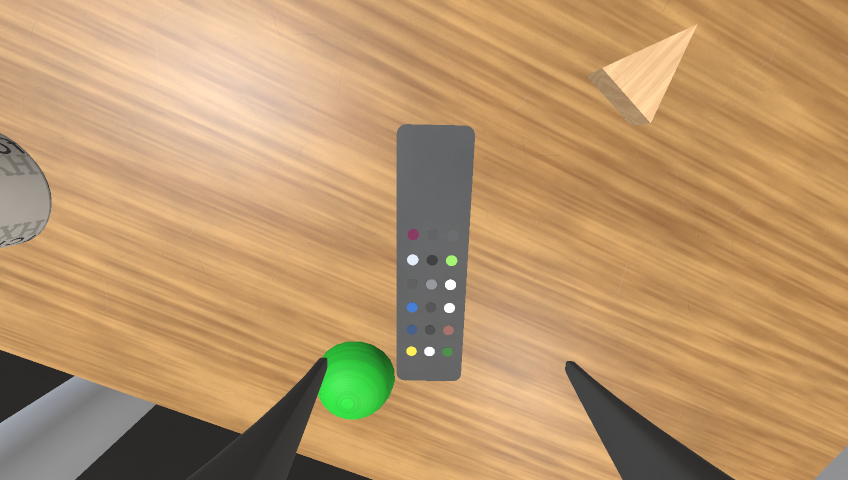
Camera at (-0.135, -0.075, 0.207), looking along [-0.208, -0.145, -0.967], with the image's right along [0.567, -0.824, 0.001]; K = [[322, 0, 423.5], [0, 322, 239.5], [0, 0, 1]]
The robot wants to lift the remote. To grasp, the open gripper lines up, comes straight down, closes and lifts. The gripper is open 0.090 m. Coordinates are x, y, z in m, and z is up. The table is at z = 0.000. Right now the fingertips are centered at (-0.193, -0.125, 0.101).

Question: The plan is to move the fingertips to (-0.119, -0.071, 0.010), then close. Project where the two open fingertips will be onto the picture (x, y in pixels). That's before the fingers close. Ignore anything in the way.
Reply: (355, 127) and (511, 129)

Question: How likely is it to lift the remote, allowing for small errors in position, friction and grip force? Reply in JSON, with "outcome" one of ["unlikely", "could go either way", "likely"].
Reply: {"outcome": "could go either way"}
